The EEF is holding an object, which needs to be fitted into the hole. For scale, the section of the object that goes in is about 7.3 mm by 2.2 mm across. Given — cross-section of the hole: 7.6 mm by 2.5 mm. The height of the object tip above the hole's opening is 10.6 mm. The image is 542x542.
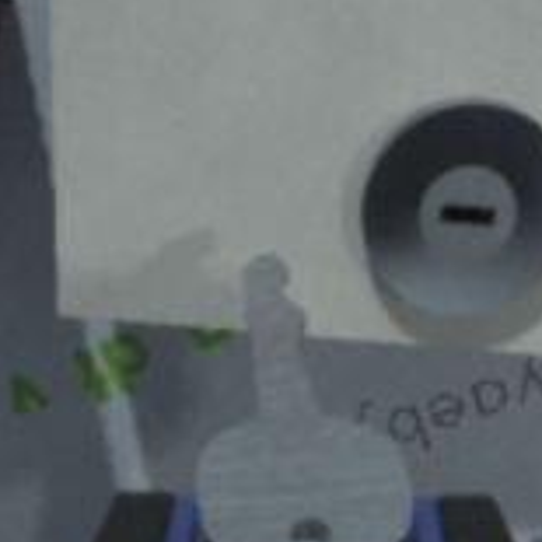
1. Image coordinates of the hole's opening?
[467, 215]
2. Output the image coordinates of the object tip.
[268, 261]
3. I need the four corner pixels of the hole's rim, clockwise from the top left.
[441, 203], [496, 208], [493, 226], [439, 221]
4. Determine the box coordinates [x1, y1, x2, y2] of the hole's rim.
[439, 203, 496, 226]
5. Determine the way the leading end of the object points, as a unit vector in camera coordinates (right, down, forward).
[-0.10, -0.71, 0.69]
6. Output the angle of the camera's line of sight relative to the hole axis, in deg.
16.7°
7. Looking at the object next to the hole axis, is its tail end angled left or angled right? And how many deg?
right, 3.2°
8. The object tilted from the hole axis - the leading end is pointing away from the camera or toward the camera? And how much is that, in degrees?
toward, 17.2°
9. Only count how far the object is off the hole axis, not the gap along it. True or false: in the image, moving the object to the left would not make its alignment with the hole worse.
False
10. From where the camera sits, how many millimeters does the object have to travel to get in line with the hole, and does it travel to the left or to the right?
27.3 mm, to the right
